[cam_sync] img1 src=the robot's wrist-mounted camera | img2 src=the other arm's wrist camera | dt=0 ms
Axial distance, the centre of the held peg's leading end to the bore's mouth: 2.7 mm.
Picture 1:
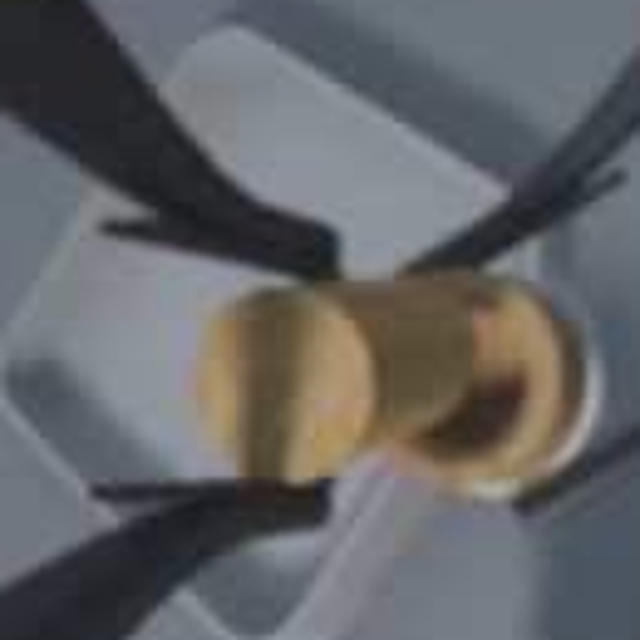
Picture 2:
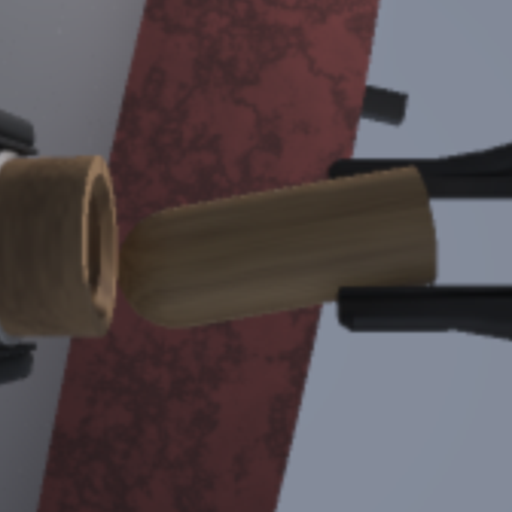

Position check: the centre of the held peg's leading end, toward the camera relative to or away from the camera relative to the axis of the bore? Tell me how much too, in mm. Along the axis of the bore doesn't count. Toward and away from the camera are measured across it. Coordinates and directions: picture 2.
away, 0.8 mm
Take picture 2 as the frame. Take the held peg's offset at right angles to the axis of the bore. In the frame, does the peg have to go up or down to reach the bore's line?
It has to go up in the frame.
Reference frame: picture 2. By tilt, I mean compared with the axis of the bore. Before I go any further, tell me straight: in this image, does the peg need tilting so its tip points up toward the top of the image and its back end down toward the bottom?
Yes
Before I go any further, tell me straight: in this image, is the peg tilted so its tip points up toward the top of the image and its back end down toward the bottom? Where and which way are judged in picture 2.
No
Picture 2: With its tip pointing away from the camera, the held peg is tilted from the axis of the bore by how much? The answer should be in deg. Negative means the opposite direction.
0
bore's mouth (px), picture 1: x=454, y=377
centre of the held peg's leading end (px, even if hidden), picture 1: x=422, y=347
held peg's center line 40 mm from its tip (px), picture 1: x=309, y=376
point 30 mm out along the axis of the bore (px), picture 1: x=357, y=366
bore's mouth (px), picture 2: x=101, y=246
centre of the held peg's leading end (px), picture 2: x=119, y=278
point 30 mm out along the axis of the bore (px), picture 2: x=294, y=243
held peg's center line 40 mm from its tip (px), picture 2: x=371, y=234
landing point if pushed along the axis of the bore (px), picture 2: x=103, y=278
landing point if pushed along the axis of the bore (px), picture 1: x=429, y=348
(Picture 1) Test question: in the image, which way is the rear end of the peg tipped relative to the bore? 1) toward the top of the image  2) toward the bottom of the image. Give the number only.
2
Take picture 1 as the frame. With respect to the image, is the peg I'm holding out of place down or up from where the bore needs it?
up
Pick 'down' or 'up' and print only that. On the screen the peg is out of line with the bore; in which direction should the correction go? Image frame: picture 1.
down
